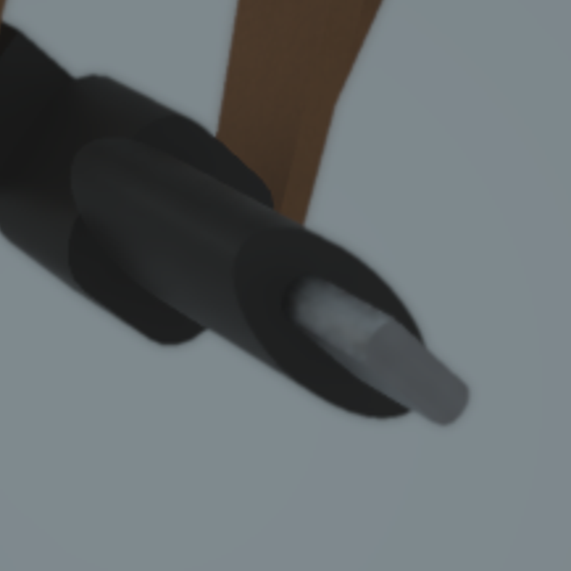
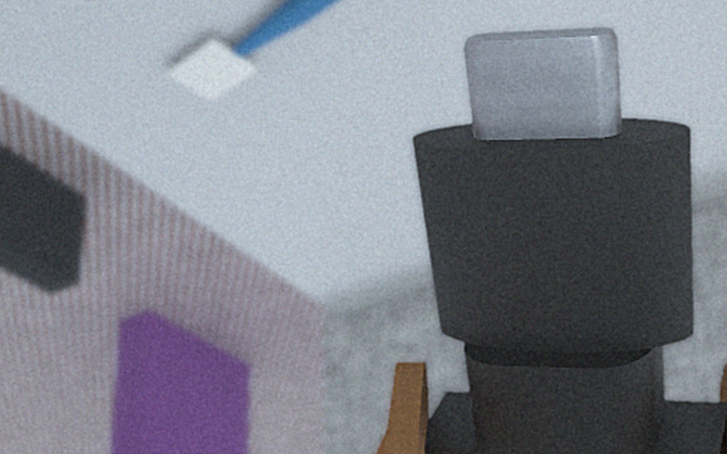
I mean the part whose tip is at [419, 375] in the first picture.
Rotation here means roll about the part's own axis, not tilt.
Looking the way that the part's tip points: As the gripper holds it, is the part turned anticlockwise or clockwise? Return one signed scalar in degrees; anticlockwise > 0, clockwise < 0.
15
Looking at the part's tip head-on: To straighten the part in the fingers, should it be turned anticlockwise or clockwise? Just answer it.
Anticlockwise
